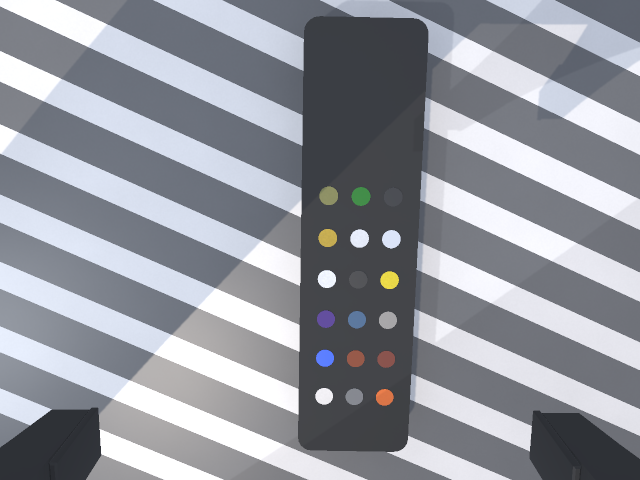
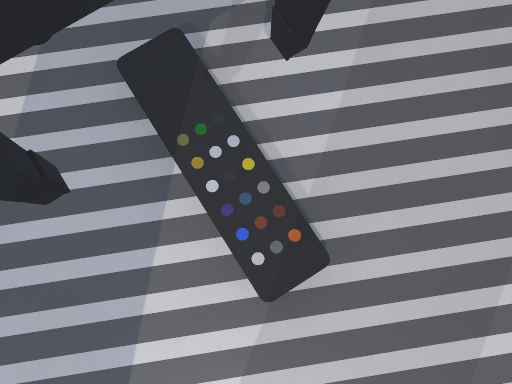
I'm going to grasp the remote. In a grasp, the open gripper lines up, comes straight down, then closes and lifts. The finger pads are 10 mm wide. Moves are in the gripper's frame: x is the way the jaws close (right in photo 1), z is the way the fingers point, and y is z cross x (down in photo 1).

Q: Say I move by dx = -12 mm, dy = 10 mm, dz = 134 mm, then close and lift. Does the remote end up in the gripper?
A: No

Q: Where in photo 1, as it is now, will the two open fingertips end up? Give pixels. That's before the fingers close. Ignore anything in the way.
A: (182, 292) and (391, 293)

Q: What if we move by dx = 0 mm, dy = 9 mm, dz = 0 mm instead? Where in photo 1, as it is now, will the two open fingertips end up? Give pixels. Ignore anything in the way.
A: (103, 472) and (527, 475)

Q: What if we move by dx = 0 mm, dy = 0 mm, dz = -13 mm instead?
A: (74, 468) and (555, 472)

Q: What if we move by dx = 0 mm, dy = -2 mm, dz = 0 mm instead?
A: (99, 419) and (531, 422)

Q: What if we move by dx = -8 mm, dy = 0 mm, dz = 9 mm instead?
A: (76, 410) and (479, 413)

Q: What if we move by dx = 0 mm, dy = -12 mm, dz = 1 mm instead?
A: (98, 371) and (533, 374)

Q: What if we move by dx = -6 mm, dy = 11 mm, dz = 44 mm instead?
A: (136, 387) and (451, 390)

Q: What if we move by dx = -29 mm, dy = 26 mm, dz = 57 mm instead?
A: (72, 415) and (362, 418)
